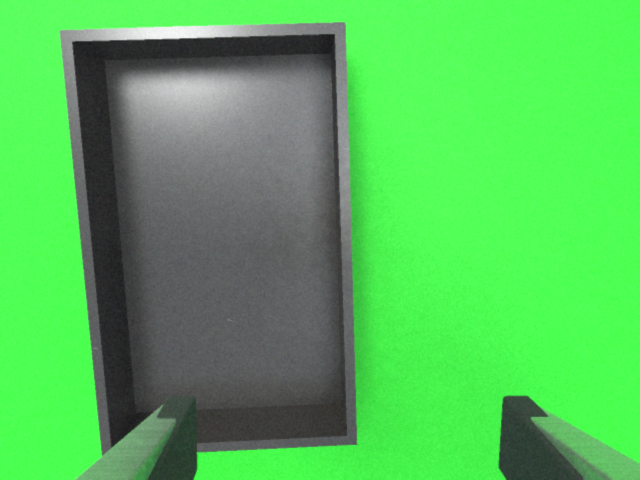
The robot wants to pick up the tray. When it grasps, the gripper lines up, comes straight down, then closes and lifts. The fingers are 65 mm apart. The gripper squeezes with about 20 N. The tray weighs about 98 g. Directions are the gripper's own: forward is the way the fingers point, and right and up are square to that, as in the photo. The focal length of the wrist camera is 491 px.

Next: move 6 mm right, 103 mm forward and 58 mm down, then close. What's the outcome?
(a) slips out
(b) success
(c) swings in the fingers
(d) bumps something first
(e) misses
d
